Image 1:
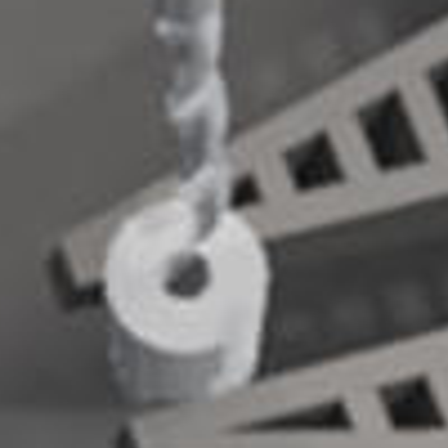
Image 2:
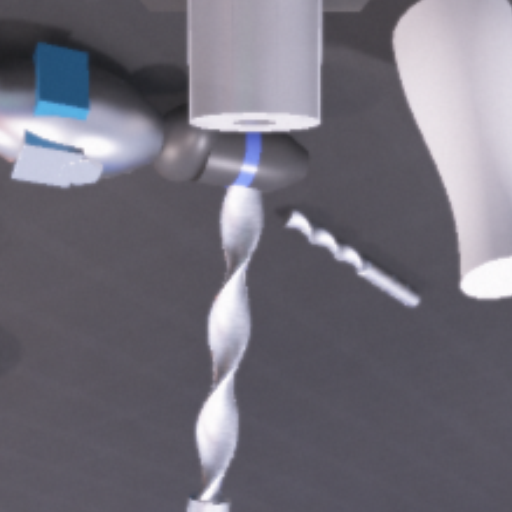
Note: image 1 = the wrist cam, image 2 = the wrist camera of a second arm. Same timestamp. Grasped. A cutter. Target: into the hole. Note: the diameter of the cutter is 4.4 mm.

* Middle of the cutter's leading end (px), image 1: (205, 228)
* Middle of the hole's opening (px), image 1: (186, 274)
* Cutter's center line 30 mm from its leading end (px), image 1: (187, 15)
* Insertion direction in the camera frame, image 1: [-0.01, 0.19, 0.98]
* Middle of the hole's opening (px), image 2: (254, 122)
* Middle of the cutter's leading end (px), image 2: (245, 188)
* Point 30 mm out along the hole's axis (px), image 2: (254, 415)
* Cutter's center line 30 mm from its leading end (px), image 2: (212, 477)
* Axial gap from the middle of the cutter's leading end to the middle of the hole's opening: 6.7 mm
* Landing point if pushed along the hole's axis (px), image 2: (245, 120)
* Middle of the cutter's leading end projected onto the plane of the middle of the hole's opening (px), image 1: (203, 257)
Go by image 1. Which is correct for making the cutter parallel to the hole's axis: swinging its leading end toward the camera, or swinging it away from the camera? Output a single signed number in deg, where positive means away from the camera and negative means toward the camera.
5.8
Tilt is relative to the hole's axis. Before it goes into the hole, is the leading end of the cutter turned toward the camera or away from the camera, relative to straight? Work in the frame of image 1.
toward
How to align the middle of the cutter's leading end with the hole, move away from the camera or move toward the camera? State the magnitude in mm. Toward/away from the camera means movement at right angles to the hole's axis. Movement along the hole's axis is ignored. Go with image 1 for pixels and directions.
Toward, 1.6 mm
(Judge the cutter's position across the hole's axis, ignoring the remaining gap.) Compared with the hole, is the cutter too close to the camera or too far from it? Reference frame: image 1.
Too far
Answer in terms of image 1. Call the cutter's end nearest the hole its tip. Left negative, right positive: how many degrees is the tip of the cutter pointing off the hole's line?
3.7°
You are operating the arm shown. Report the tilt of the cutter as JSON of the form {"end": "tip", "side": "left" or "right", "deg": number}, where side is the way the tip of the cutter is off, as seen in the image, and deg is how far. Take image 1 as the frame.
{"end": "tip", "side": "right", "deg": 3.7}
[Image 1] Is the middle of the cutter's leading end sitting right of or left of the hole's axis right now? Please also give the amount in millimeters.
Right, 1.4 mm
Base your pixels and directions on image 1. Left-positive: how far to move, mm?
1.4 mm
